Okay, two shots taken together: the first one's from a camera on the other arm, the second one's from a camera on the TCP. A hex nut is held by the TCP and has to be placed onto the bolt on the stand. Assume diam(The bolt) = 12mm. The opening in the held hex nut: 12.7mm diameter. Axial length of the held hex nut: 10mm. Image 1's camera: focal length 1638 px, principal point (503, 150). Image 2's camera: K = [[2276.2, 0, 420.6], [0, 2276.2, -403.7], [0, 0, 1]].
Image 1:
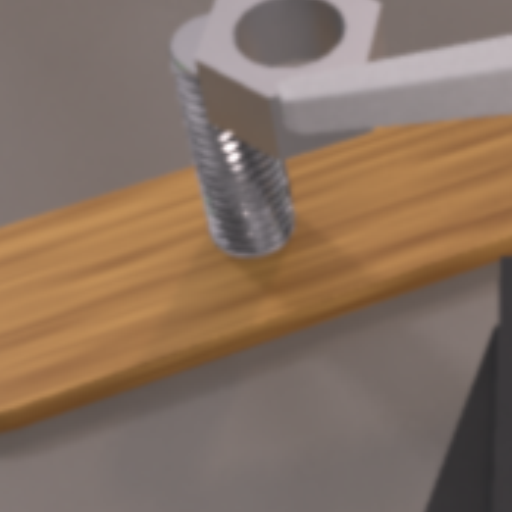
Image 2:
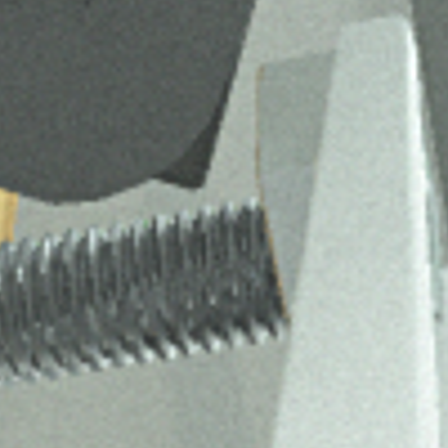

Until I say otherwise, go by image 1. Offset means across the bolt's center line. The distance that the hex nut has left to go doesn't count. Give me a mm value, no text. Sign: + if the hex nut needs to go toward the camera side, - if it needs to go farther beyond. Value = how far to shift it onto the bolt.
-12.3
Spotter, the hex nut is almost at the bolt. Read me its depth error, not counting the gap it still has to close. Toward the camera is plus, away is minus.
+12.3 mm
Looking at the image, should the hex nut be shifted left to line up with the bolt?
Yes
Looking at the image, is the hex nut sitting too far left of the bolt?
No
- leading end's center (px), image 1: (299, 95)
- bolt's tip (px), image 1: (215, 41)
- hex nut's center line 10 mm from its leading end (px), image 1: (289, 31)
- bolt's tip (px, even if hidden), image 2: (324, 257)
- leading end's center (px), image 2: (286, 203)
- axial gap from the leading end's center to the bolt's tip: 0.2 mm
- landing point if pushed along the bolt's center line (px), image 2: (284, 204)
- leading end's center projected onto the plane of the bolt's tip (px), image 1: (299, 96)
